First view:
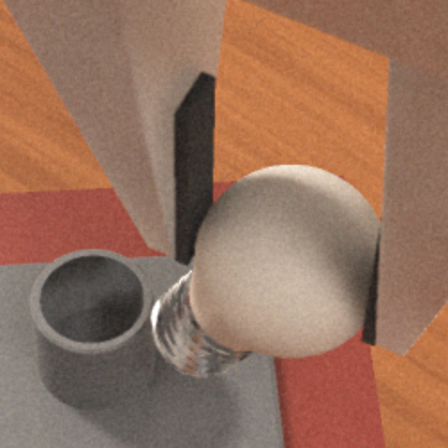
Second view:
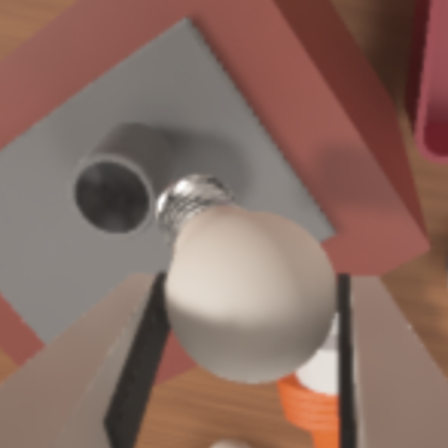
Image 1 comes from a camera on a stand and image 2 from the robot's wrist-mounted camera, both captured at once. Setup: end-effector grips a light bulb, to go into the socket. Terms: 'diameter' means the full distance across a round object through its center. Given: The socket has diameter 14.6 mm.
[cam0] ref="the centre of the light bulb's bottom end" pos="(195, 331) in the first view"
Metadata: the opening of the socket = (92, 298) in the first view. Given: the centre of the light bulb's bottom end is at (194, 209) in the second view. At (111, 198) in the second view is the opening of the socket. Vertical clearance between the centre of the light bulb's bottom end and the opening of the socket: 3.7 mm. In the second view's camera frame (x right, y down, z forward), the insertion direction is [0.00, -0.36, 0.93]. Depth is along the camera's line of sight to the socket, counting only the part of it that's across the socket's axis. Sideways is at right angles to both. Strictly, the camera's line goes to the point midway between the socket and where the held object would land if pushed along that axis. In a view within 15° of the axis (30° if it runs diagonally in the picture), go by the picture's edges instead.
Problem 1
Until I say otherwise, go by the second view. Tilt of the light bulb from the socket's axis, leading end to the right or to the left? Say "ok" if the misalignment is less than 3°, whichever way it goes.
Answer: left
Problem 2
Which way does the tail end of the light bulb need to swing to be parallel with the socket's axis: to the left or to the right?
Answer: left
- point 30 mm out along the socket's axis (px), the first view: (83, 170)
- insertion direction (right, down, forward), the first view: [-0.04, 0.56, 0.83]
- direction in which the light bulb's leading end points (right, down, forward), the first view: [-0.43, 0.33, 0.84]
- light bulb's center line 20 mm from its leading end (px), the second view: (230, 265)
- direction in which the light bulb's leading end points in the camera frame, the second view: [-0.44, -0.33, 0.84]
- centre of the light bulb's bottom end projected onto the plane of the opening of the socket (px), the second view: (197, 199)
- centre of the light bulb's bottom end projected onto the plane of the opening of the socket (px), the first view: (195, 345)
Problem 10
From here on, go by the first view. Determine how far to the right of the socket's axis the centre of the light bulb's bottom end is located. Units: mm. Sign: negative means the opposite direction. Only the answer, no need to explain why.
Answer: 14.1
